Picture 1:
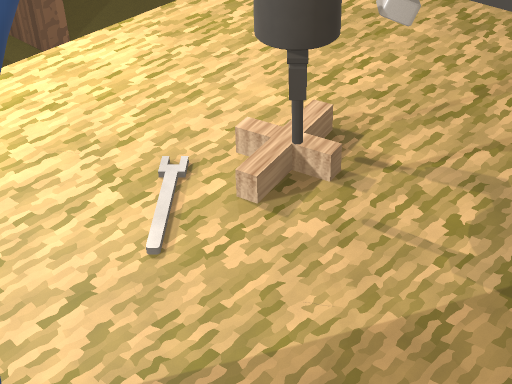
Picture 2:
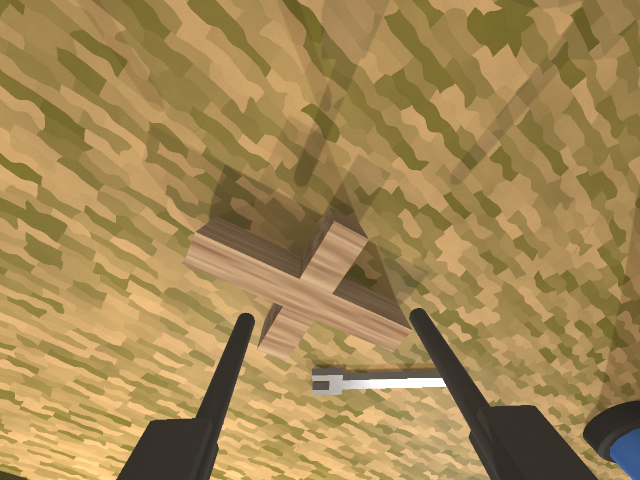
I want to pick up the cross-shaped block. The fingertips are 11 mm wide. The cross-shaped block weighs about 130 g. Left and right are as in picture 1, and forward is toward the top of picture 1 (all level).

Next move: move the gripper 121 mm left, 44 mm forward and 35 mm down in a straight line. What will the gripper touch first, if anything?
Nothing
